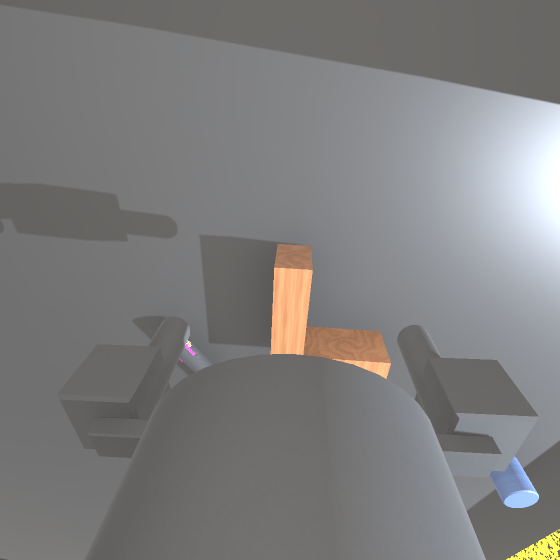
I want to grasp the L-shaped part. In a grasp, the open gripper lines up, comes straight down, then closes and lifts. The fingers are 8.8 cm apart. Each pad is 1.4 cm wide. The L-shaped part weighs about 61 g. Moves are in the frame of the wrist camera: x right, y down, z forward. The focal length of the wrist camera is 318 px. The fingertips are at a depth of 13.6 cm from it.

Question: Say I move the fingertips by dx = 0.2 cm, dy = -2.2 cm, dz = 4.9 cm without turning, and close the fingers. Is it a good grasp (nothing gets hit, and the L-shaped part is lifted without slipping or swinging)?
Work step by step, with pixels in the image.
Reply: Open fingertips: (217, 277) and (368, 281)
Their height above the table: 2.9 cm
Way in: clear.
The fingers overlap it by 0.4 cm from their tips.
Width at the pads: 2.0 cm
Once gripped, the pads press on it head-on.
Weight: about 61 g
Center of mass: (311, 331), 5.0 cm horizontally from the middle of where it's gripped
The pads can hold that.
Answer: Yes.
